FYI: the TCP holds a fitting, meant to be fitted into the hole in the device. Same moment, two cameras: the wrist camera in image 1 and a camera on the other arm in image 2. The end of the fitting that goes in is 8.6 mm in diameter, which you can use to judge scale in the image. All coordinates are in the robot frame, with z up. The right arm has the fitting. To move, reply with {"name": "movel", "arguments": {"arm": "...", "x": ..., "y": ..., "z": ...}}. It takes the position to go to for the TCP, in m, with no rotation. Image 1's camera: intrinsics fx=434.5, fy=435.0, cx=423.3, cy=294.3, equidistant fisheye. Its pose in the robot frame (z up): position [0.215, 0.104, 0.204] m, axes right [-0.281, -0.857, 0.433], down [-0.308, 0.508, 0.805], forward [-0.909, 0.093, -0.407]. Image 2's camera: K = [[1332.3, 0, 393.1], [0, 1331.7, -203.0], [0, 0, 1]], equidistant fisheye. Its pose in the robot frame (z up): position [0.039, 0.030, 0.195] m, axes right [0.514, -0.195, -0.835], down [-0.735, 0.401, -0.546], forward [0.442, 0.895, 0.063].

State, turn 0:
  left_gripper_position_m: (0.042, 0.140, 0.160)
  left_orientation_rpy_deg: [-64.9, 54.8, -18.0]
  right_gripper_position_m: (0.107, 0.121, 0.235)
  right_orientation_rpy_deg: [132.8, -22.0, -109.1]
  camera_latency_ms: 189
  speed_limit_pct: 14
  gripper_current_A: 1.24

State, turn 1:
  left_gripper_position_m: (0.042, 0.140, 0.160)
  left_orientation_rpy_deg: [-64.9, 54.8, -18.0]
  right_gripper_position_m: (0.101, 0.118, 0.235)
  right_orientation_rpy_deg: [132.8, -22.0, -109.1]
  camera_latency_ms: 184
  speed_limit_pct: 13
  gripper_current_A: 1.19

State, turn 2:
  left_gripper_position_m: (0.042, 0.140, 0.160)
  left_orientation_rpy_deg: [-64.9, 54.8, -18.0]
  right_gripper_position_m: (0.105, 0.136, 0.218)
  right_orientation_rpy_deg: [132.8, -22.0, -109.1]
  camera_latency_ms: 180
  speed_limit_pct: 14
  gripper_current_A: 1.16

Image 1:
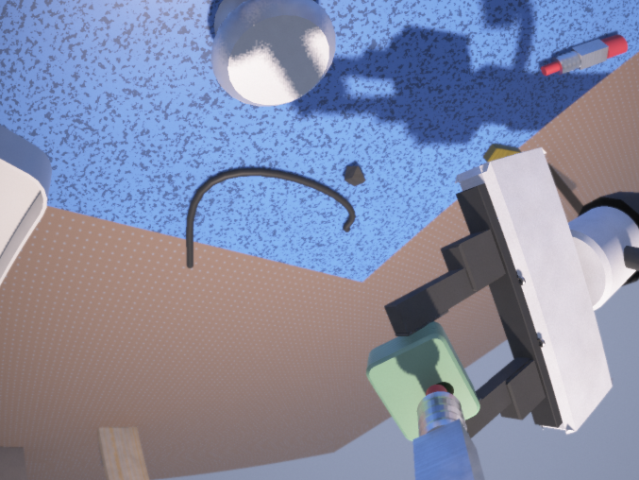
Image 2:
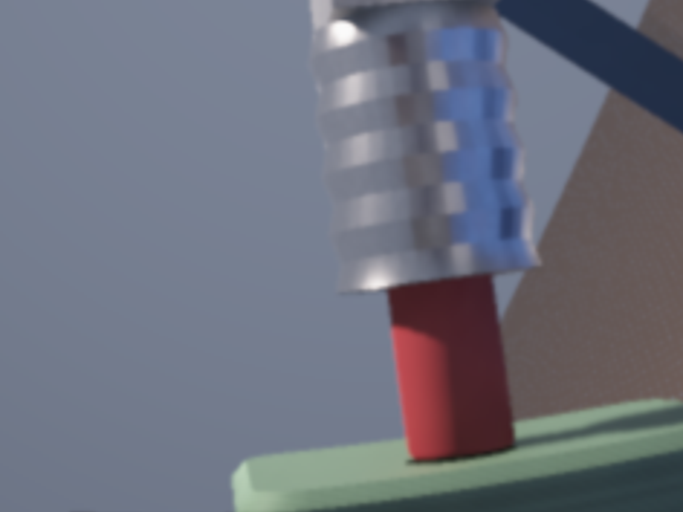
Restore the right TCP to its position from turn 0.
{"name": "movel", "arguments": {"arm": "right", "x": 0.107, "y": 0.121, "z": 0.235}}
